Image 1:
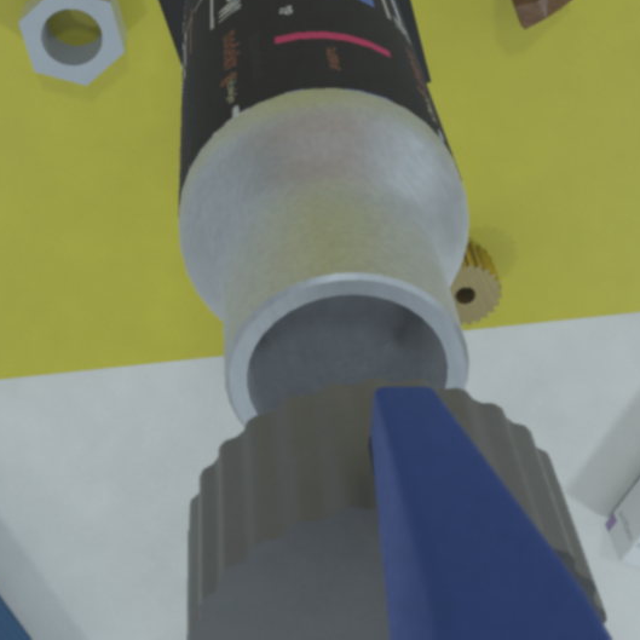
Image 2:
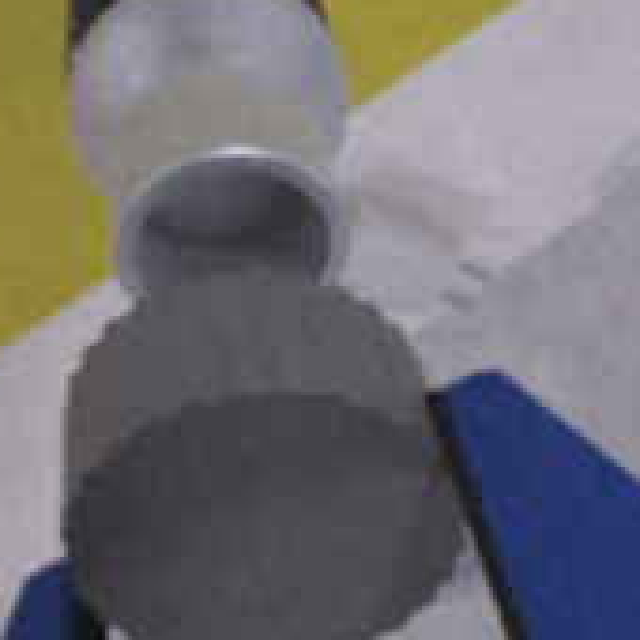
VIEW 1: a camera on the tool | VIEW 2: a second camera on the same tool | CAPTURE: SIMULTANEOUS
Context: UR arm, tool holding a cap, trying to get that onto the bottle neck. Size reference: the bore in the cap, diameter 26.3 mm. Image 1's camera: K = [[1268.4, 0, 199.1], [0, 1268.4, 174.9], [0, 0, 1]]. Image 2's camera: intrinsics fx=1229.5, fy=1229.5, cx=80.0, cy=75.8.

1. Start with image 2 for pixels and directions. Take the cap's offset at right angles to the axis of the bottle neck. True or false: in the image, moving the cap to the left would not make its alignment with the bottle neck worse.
False

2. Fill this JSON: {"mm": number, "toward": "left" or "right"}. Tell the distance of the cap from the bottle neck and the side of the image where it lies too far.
{"mm": 1.4, "toward": "left"}

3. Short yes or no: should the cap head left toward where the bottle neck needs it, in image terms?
No

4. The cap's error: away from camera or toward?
Away from the camera.

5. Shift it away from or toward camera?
Toward
